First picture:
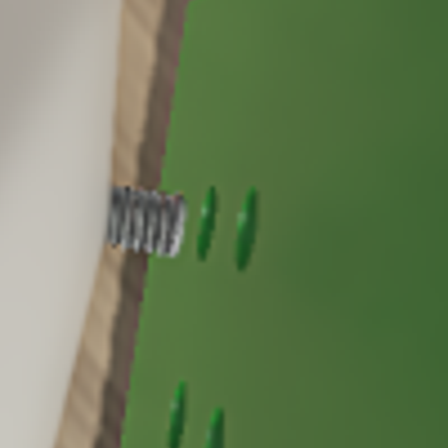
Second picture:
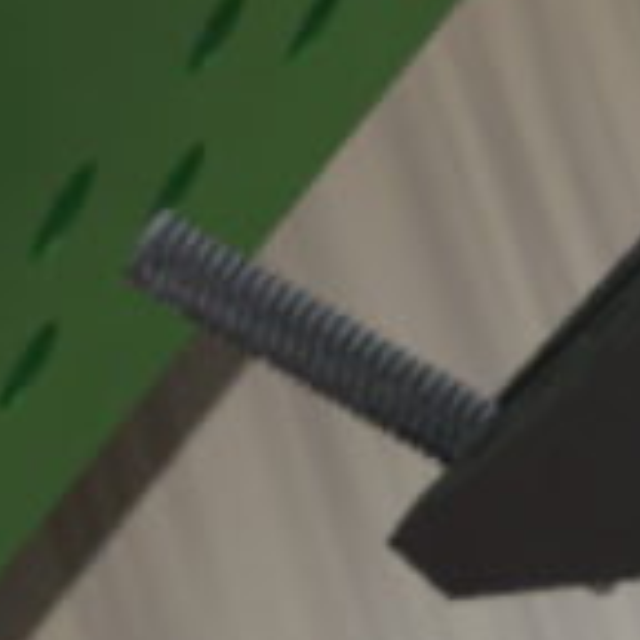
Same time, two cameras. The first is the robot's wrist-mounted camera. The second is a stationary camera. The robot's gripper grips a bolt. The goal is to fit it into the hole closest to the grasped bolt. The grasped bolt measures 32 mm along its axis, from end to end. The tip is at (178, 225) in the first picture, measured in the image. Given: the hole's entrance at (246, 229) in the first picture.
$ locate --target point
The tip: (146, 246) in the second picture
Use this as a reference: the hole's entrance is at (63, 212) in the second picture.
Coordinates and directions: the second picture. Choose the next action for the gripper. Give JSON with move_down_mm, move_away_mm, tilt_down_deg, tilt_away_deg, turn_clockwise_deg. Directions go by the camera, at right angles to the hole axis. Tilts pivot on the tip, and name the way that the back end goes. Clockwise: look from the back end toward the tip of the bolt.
{"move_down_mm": 0.7, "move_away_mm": 0.1, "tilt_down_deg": 0, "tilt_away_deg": 0, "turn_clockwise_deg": 0}
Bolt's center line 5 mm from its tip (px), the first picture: (112, 215)
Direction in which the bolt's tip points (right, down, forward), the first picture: [0.99, 0.15, -0.04]
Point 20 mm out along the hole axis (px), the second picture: (365, 389)
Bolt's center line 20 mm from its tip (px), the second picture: (452, 425)
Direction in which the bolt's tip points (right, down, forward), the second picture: [-0.81, -0.52, 0.28]
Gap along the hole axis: 5.2 mm
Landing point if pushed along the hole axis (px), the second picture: (69, 201)
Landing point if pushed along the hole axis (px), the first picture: (247, 236)
